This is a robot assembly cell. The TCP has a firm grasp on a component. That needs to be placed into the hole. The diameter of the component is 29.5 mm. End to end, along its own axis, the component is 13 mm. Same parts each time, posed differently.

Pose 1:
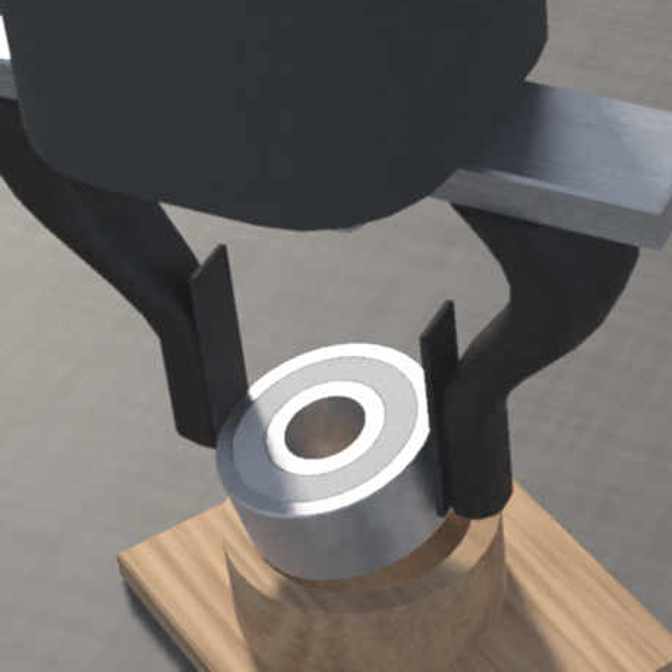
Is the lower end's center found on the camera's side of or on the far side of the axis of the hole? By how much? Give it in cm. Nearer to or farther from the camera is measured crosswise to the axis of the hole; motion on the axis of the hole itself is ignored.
camera's side, 0.55 cm
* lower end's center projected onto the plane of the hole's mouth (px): (361, 540)
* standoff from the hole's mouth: 0.91 cm

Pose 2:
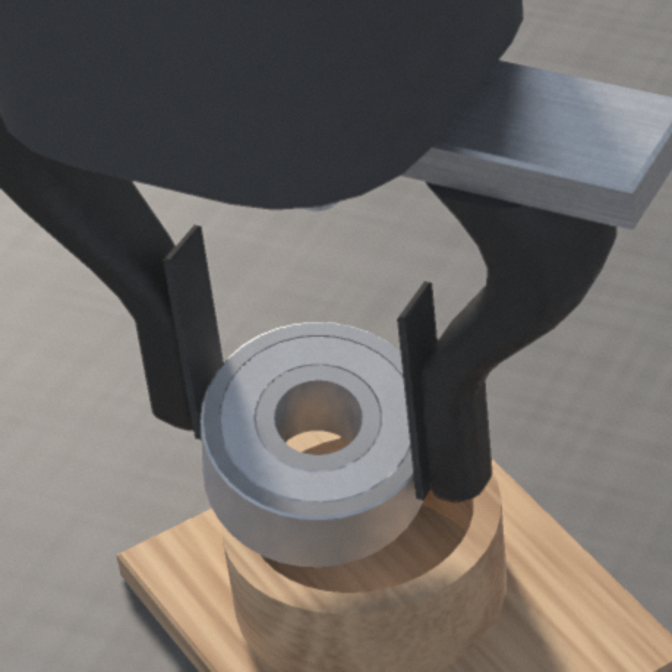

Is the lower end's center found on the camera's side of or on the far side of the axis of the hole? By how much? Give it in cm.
camera's side, 0.21 cm
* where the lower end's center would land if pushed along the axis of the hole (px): (325, 527)
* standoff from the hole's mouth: 1.11 cm

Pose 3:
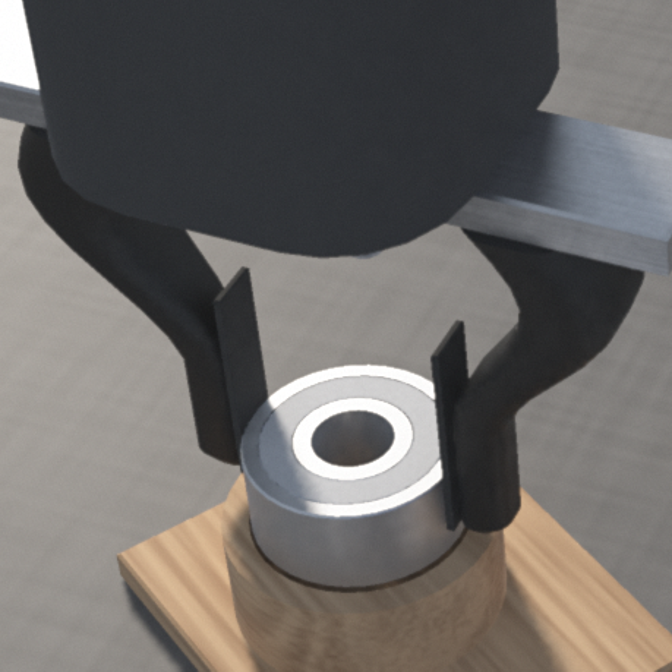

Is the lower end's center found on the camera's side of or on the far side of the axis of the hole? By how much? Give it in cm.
0.00 cm
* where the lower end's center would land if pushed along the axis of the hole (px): (361, 511)
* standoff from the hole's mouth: 0.07 cm

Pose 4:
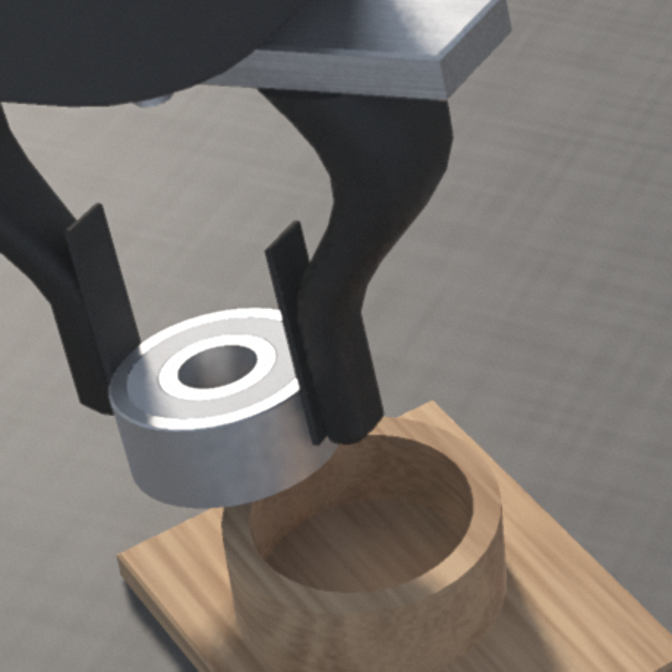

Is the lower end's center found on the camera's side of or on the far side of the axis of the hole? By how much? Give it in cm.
far side, 1.25 cm
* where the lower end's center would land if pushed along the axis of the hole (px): (241, 466)
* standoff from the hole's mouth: 0.42 cm

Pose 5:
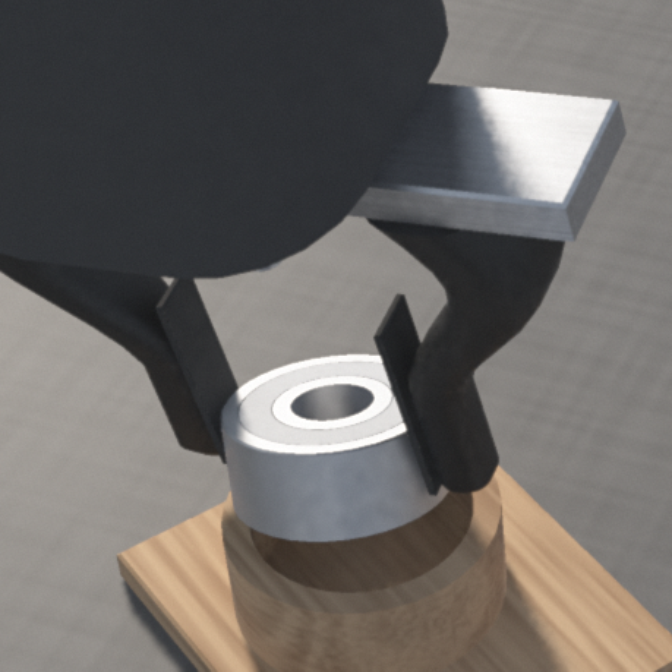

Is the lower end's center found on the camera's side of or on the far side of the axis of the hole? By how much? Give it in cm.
far side, 0.07 cm
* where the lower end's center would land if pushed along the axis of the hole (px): (346, 509)
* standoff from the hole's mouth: 0.43 cm

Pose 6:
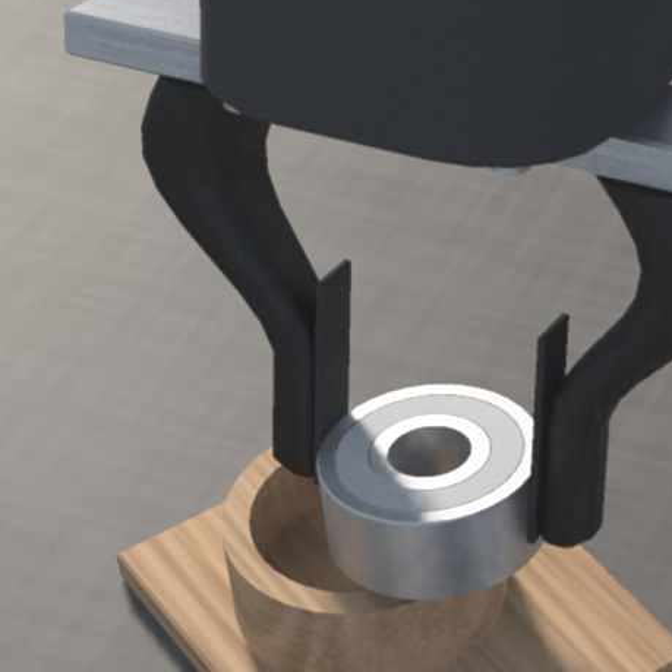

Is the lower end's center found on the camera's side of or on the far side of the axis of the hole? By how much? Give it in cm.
camera's side, 0.62 cm
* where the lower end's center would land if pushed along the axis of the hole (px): (439, 534)
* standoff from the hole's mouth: 0.15 cm

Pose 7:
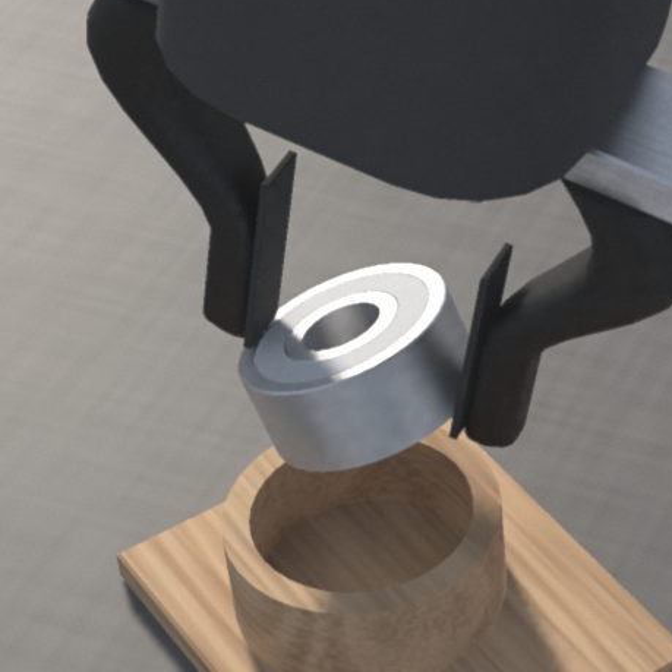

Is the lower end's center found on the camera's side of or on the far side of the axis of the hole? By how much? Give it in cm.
far side, 0.59 cm
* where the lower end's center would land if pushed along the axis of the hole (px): (386, 477)
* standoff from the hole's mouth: 1.37 cm
